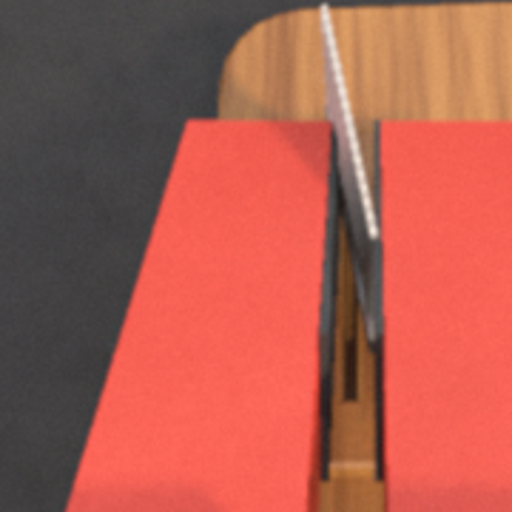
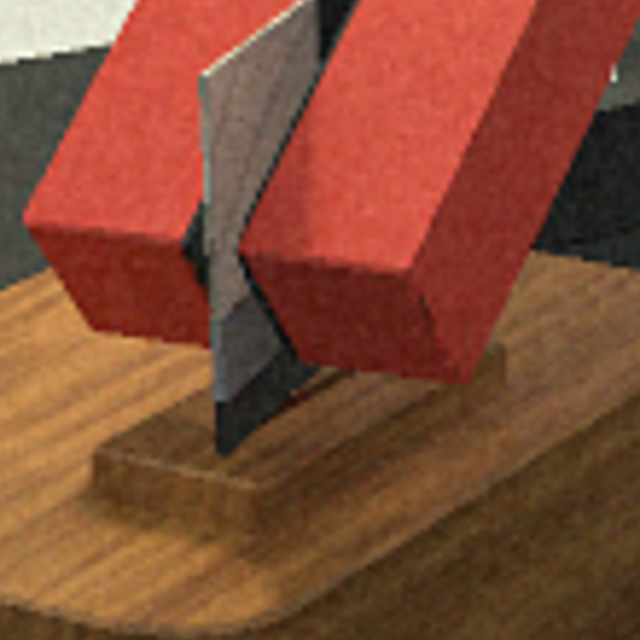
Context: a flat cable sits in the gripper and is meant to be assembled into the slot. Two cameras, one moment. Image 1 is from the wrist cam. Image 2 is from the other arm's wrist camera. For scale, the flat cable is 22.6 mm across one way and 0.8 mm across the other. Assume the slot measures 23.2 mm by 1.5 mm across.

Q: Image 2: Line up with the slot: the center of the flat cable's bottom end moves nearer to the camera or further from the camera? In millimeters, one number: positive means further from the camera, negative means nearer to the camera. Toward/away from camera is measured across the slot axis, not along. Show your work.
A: Image 2: lower end at (276, 403), slot at (304, 392)
Image 1: lower end at (351, 249), slot at (350, 286)
Let g be the gap along the axis, d the offset away from image 2's camera, and s the offset to the right in image 2
s ≈ -2.0 mm
In image 2 it looks -0.9 mm out along the axis: 0.94 g + 0.34 d = -0.9
In image 1 it looks 3.6 mm out along the axis: 0.37 g - 0.88 d - 0.31 s = 3.6
Solving: g = 0.2 mm, d = -3.3 mm
Final answer: +3.3

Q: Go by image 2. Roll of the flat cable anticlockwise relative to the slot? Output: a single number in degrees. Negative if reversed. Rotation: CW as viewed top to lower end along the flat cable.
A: +11

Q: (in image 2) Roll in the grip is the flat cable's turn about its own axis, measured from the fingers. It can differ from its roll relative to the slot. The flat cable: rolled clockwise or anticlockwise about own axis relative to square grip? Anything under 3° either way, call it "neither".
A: anticlockwise

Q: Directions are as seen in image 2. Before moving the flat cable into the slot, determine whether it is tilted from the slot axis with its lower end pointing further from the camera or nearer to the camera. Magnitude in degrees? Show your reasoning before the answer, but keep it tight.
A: If it were straight, the flat cable would be seen about 70° from end-on
It's seen about 71° from end-on
Its top leans 71 - 70 = 1° further from the camera, so its lower end points nearer to the camera
Final answer: nearer, 1°

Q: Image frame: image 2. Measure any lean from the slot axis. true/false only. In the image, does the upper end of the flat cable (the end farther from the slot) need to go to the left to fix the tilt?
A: false

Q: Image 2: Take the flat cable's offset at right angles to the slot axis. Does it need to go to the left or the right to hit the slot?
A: right
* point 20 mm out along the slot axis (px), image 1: (334, 201)
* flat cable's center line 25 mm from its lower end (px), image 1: (348, 127)
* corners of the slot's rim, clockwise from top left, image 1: (344, 182), (358, 182), (357, 399), (342, 400)
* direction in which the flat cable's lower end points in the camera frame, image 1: [0.00, 0.48, 0.87]
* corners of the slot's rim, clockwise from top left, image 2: (212, 437), (374, 346), (391, 349), (230, 441)
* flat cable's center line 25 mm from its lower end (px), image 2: (260, 63)
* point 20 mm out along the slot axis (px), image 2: (310, 124)
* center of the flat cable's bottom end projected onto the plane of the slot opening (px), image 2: (276, 407)
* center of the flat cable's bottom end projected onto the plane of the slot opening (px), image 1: (351, 250)

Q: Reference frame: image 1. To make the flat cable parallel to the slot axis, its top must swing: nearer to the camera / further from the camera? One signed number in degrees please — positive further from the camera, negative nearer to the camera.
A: -1
